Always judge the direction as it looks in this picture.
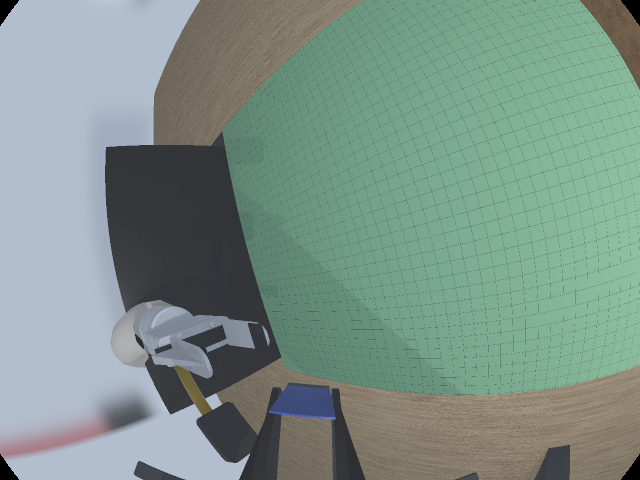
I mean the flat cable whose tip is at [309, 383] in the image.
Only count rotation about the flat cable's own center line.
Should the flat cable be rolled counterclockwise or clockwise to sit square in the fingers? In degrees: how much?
4° counterclockwise

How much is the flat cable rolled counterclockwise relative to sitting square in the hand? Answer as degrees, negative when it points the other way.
-4
